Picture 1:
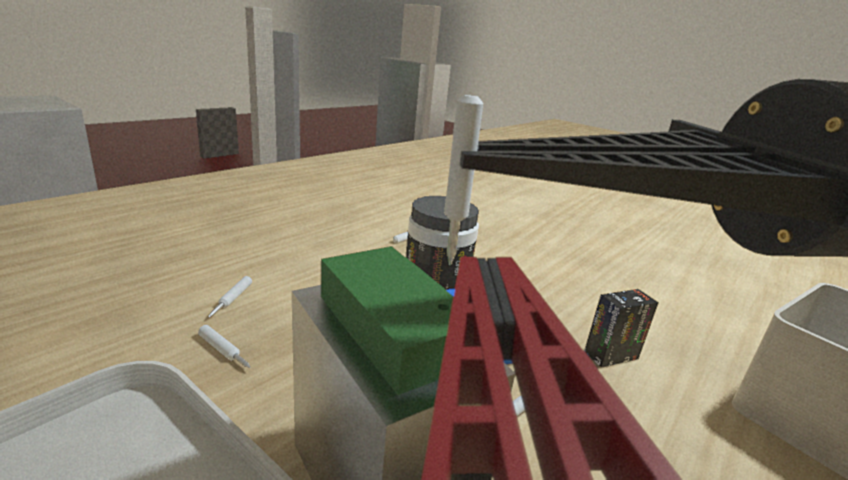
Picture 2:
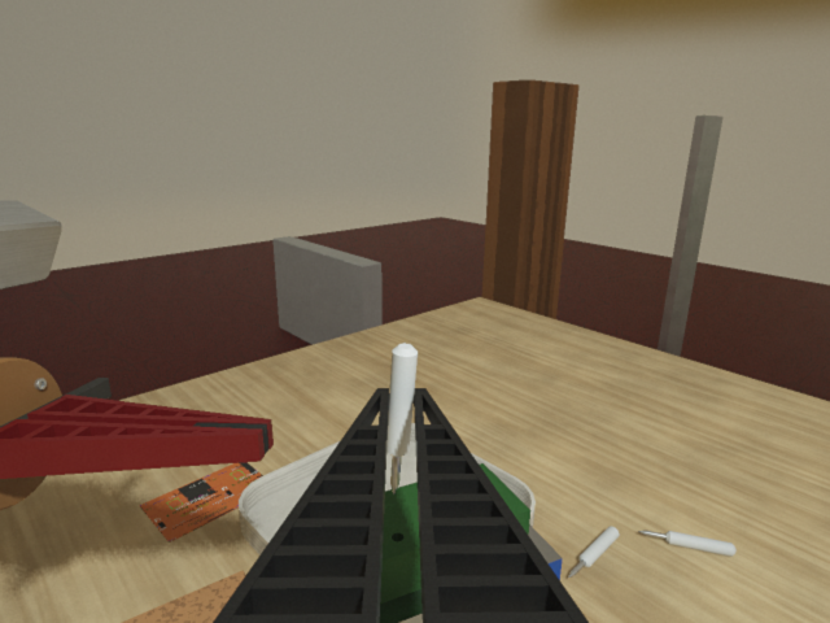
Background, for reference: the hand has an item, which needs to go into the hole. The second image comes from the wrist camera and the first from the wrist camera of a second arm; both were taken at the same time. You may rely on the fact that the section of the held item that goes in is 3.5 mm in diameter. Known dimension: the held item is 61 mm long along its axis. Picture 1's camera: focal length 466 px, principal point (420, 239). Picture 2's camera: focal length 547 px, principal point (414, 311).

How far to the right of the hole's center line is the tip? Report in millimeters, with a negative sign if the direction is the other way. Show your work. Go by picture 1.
Tip at (449, 264), hole at (443, 307)
Gap along the axis ≈ 19.8 mm
Pushed straight in, it lands at (443, 309)
Its miss has a component of 0.7 px to the right
Scale that way ≈ 2.54 px/mm
Offset = 0.7 / 2.54 = 0.3 mm
=> 0.3
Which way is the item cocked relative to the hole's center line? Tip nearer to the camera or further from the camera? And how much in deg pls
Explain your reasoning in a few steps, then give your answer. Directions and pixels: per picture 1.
If it were straight, the item would be seen about 63° from end-on
It's seen about 67° from end-on
Its rear end leans 67 - 63 = 4° further from the camera, so its tip points nearer to the camera
=> 4° nearer
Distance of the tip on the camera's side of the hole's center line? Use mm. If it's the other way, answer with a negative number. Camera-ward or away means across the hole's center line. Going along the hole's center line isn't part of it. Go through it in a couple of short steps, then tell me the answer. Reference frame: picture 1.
Picture 1: tip at (449, 264), hole at (443, 307)
Picture 2: tip at (393, 494), hole at (397, 537)
Let g be the gap along the axis, d the offset away from picture 1's camera, and s the offset to the right in picture 1
s ≈ 0.3 mm
In picture 1 it looks 16.1 mm out along the axis: 0.85 g + 0.53 d = 16.1
In picture 2 it looks -1.4 mm across the axis (right is positive): 0.96 d - 0.27 s = -1.4
Solving: g = 19.8 mm, d = -1.4 mm
=> 1.4
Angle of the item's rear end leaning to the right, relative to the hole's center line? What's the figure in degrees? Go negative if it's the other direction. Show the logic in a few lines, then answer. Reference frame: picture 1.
Tip at (449, 264)
50 mm back along its center line: (466, 129)
If it were straight, that would be at (467, 131)
The difference has a component of 1.5 px to the left
At about 2.98 px/mm, that's 1.5 / 2.98 = 0.5 mm
Its rear end leans asin(0.5 / 50) = 1° that way, so its tip points to the right
=> -1
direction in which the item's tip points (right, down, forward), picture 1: [-0.09, 0.93, 0.35]
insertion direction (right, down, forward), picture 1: [-0.09, 0.91, 0.41]
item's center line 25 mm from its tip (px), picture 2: (398, 437)
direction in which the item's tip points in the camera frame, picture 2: [-0.08, 0.94, 0.33]
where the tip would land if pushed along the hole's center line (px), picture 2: (394, 537)
